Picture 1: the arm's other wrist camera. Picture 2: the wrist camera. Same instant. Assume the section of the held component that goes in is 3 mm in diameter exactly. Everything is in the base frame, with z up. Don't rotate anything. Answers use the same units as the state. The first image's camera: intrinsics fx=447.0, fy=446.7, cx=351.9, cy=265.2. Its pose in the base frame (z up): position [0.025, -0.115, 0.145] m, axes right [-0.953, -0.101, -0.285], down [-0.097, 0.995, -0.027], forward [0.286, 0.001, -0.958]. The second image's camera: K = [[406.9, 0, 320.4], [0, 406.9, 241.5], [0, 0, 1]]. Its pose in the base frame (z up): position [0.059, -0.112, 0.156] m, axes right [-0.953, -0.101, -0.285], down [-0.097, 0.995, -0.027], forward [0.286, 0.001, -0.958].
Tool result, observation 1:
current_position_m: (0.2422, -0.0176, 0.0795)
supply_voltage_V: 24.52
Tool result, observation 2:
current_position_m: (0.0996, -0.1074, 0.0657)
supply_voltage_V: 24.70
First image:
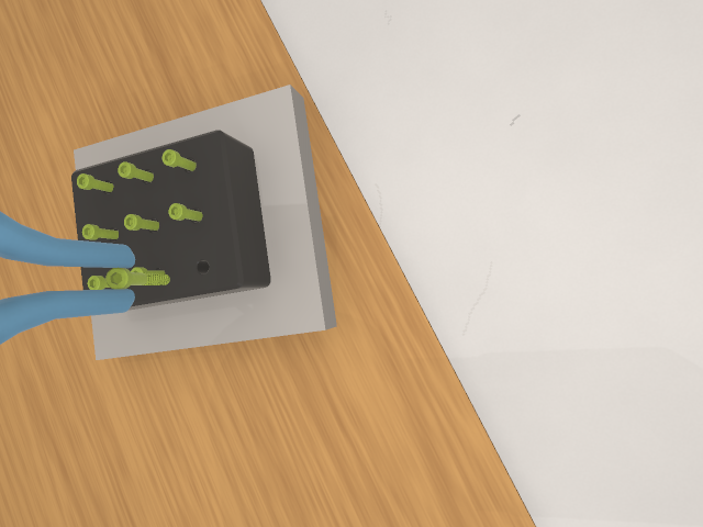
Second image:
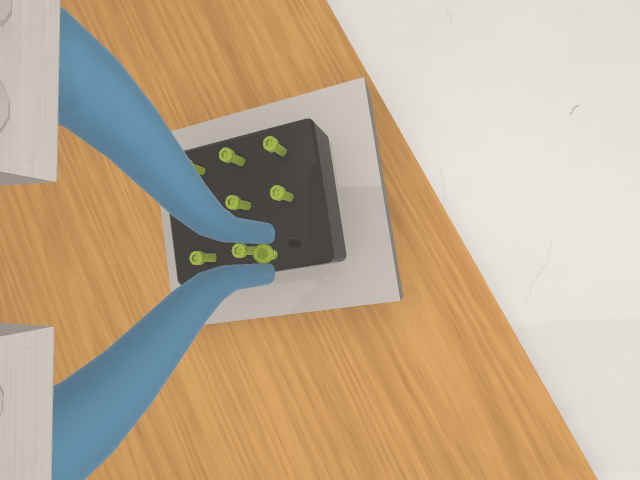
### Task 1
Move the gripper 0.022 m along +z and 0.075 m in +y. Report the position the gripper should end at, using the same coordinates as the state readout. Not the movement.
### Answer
(0.0996, -0.0324, 0.0877)
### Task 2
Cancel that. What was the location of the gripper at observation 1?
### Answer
(0.2422, -0.0176, 0.0795)
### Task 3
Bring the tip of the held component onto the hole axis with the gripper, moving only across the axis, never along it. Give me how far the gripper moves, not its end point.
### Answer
(-0.0009, -0.0038, 0.0000)
